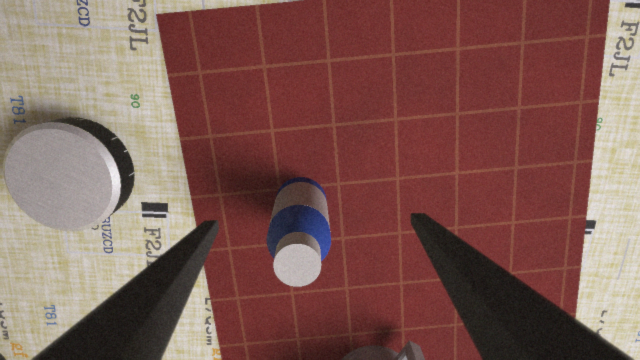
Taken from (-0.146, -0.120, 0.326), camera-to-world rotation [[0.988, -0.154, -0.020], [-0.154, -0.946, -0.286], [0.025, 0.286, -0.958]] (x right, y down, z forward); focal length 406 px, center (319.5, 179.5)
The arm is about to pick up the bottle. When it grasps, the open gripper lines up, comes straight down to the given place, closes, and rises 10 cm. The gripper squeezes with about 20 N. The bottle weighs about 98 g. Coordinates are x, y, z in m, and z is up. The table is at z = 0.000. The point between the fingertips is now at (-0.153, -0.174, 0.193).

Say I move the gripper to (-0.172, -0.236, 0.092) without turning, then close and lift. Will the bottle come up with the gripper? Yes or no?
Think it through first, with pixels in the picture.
Open fingertips: (245, 255) and (352, 251)
Their height above the table: 0.092 m
Way in: clear.
The fingers overlap it by 0.020 m from their tips.
Width at the pads: 0.028 m
Once gripped, the pads press on it about 25° from head-on.
Weight: about 98 g
Center of mass: (299, 223), 0.003 m horizontally from the middle of where it's gripped
The pads can hold that.
Answer: Yes
